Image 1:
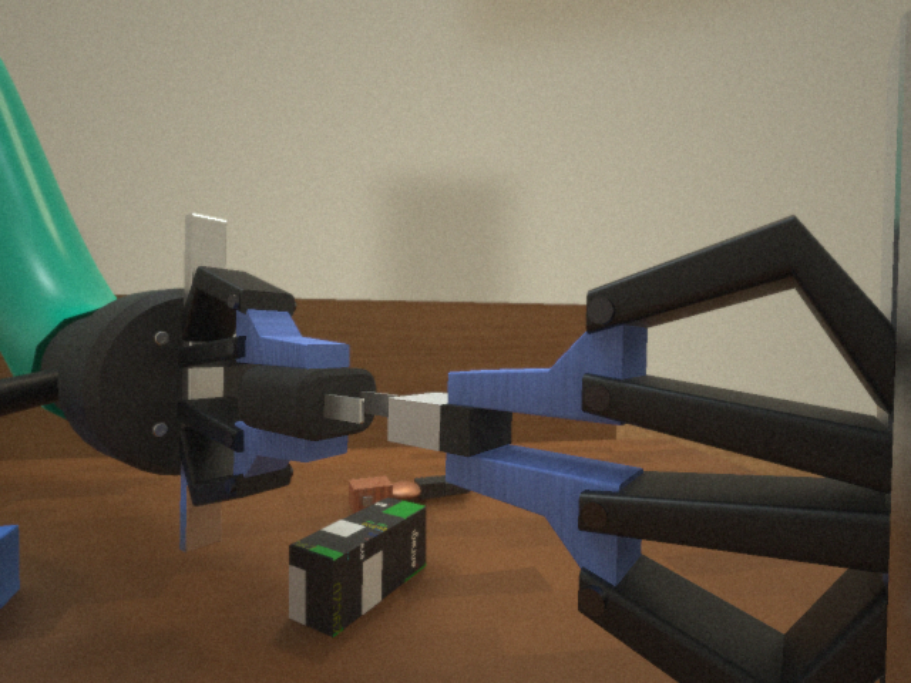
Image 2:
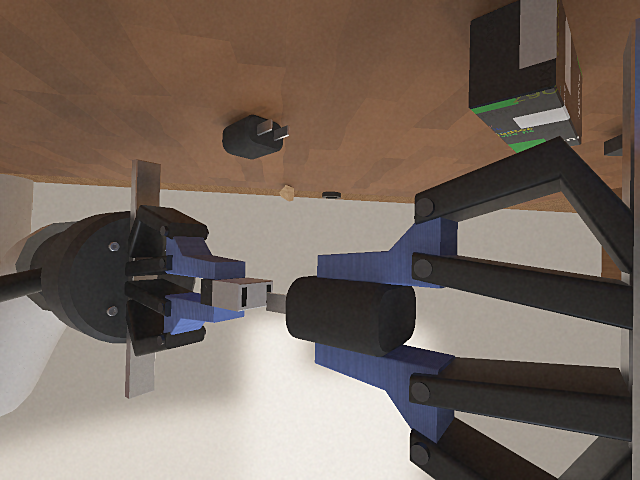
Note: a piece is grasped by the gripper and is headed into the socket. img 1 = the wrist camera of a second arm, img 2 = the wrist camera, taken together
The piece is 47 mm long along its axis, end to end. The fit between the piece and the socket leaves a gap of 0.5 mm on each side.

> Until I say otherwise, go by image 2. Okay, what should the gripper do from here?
It's lined up and straight, so slide it straight in.
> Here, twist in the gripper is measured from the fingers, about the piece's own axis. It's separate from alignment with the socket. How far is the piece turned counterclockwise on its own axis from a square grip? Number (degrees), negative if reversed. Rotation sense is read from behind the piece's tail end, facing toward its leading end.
0
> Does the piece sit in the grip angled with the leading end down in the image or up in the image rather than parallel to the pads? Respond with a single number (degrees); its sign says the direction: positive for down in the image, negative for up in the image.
+1
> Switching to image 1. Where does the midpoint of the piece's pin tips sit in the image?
(380, 408)
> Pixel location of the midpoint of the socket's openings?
(412, 414)
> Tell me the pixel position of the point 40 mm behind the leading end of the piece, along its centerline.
(291, 396)
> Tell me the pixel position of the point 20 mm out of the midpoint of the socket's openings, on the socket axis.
(358, 406)
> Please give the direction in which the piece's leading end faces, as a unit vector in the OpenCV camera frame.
[0.80, 0.02, -0.59]
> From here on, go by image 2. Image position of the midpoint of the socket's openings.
(256, 295)
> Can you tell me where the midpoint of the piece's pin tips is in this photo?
(279, 299)
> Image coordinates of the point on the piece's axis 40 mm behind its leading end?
(376, 313)
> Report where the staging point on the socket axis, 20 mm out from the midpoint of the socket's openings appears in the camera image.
(295, 301)
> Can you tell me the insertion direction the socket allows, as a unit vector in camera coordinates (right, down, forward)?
[-0.80, -0.01, 0.60]
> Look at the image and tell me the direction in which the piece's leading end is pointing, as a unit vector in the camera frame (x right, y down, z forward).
[-0.80, 0.00, 0.60]
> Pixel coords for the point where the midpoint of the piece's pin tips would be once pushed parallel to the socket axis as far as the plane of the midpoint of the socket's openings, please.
(257, 295)
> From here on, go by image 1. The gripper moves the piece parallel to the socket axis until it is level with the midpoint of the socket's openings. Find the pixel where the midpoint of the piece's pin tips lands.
(413, 413)
